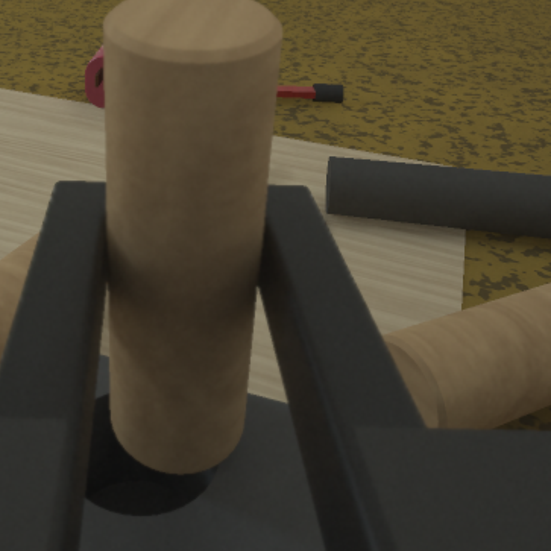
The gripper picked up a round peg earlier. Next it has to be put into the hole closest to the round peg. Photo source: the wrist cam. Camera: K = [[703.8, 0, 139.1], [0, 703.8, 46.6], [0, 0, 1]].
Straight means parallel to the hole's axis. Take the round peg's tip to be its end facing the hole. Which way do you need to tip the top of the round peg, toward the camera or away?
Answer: away
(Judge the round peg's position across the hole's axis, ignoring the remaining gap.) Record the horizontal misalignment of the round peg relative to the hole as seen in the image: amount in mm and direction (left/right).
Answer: 6.5 mm right
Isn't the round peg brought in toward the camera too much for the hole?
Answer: No
